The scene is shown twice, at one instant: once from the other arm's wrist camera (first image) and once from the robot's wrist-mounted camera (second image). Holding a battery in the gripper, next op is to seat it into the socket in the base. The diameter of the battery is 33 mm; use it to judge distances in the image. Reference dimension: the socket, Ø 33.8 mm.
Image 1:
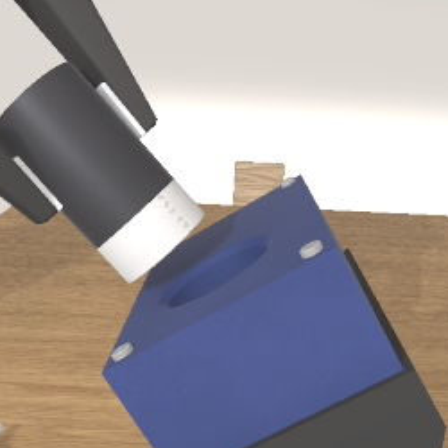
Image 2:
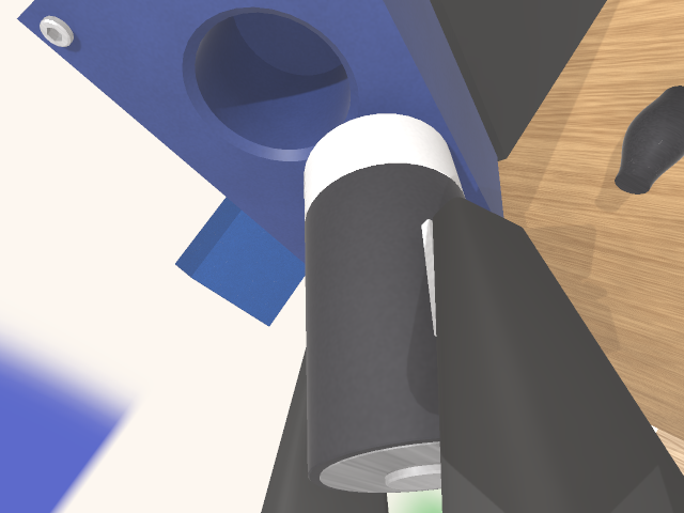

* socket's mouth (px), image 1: [214, 270]
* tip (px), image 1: [167, 248]
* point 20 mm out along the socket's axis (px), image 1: [178, 211]
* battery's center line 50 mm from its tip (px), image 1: [56, 127]
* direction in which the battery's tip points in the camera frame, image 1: [0.66, 0.72, 0.20]
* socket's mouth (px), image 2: [271, 97]
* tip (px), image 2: [377, 176]
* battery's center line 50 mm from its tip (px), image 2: [413, 394]
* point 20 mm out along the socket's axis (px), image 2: [250, 164]
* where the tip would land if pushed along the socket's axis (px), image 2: [379, 149]
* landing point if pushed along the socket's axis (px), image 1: [180, 270]

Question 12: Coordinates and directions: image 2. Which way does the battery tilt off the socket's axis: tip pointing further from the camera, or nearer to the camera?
further

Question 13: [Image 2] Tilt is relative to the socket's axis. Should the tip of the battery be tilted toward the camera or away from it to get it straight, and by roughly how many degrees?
Toward the camera, 7°

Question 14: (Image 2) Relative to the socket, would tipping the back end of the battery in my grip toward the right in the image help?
No

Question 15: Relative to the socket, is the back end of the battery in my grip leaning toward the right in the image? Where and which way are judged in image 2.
Yes

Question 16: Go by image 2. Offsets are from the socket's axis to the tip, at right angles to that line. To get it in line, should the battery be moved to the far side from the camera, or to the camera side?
To the camera side, 8 mm.
